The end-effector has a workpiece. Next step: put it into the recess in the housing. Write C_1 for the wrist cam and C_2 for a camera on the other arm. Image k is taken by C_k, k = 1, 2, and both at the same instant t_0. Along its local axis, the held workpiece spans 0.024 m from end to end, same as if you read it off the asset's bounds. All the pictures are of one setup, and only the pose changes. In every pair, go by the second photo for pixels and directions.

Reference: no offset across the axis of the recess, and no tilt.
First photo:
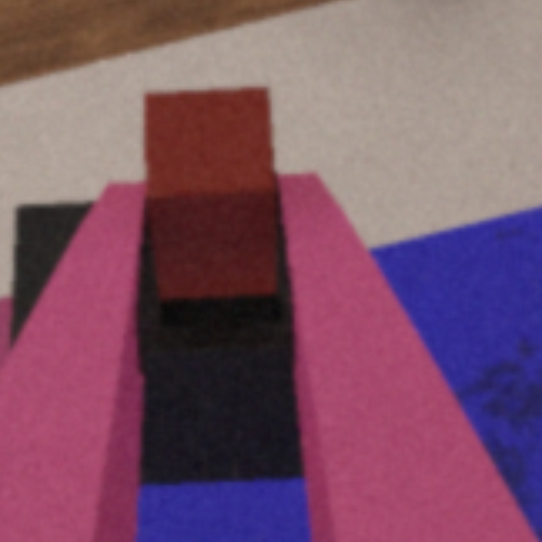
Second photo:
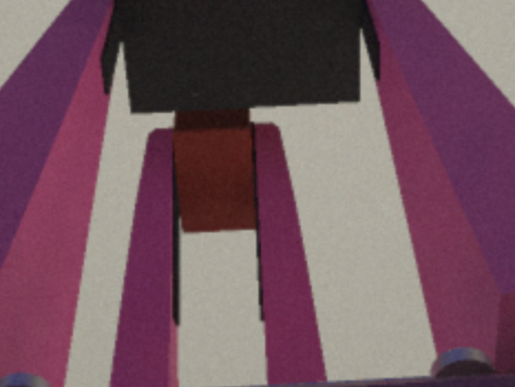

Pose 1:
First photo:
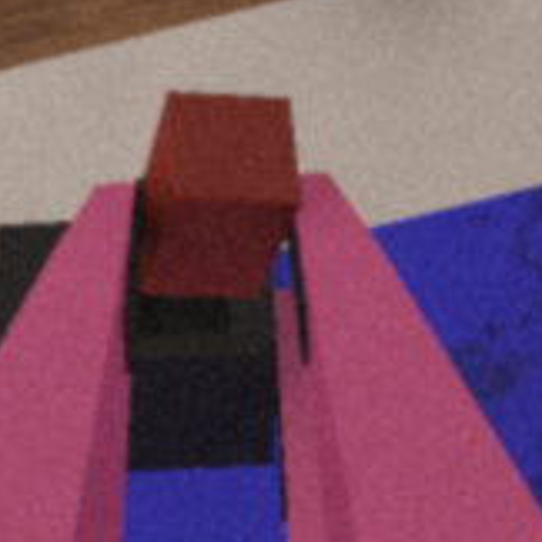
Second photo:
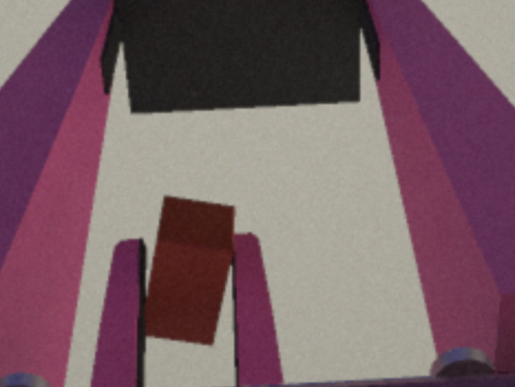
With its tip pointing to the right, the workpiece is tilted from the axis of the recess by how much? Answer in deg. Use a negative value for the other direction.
13

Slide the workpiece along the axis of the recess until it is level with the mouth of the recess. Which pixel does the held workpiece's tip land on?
(187, 104)

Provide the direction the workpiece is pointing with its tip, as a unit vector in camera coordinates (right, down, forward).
[0.19, -0.90, -0.40]

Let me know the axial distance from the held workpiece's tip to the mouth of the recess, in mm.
26.3

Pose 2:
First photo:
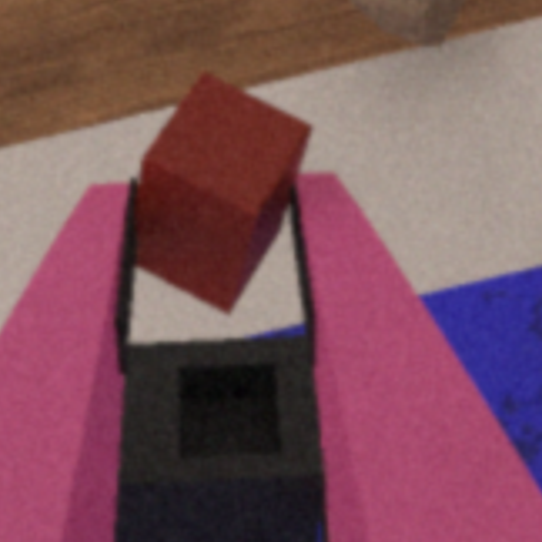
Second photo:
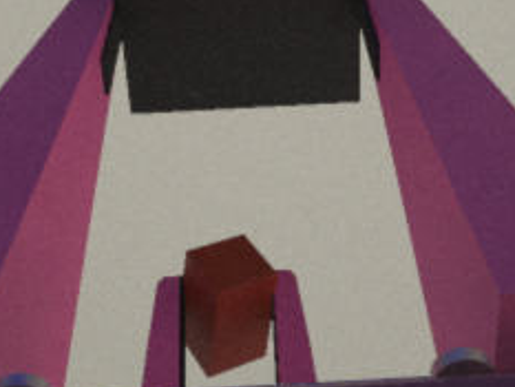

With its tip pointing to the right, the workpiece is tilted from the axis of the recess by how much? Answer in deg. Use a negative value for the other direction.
9

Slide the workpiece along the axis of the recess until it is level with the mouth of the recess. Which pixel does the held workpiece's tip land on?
(218, 74)

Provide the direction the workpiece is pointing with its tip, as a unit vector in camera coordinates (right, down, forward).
[0.12, -0.90, -0.41]

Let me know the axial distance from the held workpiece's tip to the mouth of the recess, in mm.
45.0

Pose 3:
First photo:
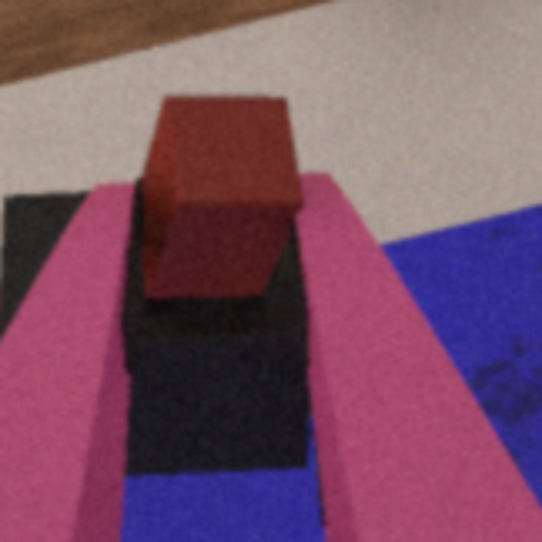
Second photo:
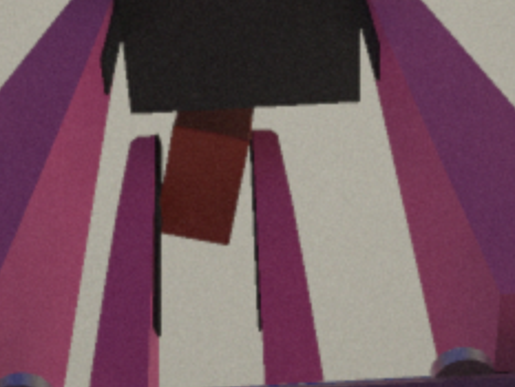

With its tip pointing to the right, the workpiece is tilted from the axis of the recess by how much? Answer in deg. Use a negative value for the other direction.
13

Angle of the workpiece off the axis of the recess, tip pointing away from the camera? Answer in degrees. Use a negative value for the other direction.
3

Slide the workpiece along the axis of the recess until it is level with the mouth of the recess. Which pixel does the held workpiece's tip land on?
(212, 84)

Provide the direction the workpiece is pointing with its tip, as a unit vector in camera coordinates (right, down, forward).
[0.18, -0.92, -0.36]

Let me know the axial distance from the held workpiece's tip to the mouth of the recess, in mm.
6.7
